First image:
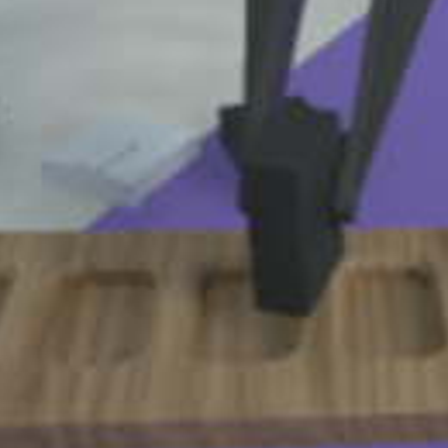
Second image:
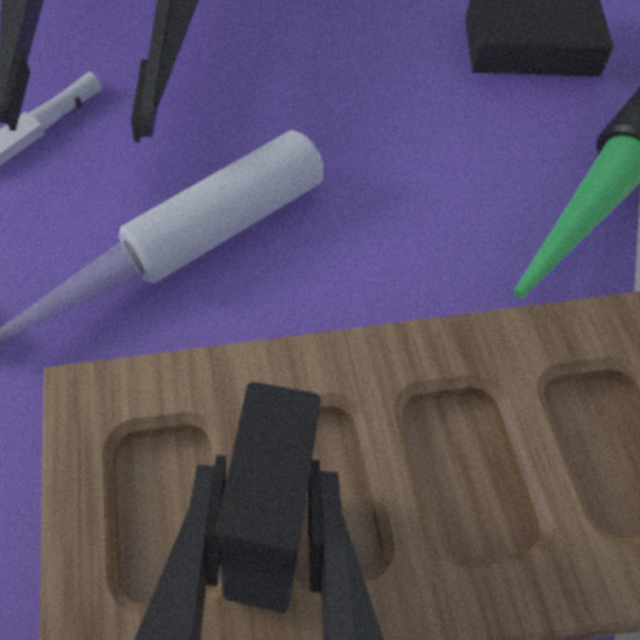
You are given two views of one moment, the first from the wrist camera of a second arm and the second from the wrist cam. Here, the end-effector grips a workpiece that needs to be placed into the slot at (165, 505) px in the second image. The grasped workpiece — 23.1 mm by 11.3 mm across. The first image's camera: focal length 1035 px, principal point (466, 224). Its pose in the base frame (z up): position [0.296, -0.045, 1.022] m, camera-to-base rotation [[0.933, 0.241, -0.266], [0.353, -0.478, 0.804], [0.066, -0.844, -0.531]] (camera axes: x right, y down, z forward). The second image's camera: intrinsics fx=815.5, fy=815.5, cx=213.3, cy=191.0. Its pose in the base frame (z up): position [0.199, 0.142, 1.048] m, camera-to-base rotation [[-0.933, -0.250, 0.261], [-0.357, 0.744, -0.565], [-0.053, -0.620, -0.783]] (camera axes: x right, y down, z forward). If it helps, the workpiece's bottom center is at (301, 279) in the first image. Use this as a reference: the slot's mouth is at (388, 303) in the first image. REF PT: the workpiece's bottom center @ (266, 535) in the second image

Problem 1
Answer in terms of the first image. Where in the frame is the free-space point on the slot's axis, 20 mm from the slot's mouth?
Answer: (391, 217)
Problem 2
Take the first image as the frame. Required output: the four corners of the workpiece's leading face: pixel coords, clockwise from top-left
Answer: (294, 243), (345, 252), (308, 320), (252, 310)
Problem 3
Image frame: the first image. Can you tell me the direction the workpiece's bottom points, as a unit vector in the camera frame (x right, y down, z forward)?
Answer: [-0.04, 0.83, 0.56]
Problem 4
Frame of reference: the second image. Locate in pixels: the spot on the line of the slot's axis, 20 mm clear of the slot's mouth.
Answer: (152, 464)
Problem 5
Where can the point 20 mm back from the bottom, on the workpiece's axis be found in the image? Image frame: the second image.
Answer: (269, 493)
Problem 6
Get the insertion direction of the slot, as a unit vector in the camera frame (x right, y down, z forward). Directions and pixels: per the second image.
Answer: [0.05, 0.62, 0.78]
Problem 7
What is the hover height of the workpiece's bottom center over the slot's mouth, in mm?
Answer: 0.6
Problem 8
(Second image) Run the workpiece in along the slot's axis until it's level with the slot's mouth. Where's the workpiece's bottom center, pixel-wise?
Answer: (266, 536)
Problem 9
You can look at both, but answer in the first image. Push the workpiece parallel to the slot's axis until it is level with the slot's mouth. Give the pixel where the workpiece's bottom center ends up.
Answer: (301, 282)
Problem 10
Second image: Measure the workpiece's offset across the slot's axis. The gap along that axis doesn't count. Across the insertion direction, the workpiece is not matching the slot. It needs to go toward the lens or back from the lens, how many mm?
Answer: Back from the lens, 8.6 mm.
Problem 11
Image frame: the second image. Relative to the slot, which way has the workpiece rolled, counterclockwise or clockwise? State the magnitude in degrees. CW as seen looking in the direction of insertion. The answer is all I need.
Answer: 19° clockwise
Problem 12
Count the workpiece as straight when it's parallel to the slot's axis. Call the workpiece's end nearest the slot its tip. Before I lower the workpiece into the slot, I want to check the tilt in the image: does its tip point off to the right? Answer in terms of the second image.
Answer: No
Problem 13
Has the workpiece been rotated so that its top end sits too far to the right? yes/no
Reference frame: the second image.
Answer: yes
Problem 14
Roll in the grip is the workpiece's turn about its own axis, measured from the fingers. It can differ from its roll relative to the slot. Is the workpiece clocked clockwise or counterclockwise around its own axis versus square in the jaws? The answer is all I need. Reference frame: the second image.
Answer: Clockwise
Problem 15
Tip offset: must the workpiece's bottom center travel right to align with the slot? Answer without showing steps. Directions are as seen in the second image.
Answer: No
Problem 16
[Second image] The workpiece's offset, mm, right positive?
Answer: 16.6 mm
